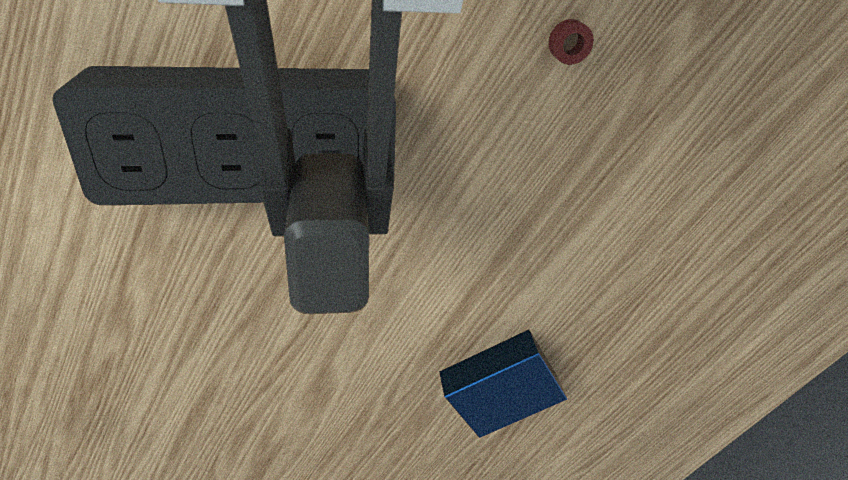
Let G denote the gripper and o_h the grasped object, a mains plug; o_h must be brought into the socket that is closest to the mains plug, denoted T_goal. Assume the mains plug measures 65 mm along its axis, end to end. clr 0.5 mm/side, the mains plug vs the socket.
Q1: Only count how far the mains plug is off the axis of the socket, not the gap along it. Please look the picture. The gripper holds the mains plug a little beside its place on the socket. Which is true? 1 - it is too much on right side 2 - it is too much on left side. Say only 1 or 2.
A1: 1
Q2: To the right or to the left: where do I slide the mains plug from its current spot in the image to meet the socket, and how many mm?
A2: To the left, 2 mm
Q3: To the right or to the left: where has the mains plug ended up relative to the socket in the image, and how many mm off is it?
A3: To the right, 2 mm
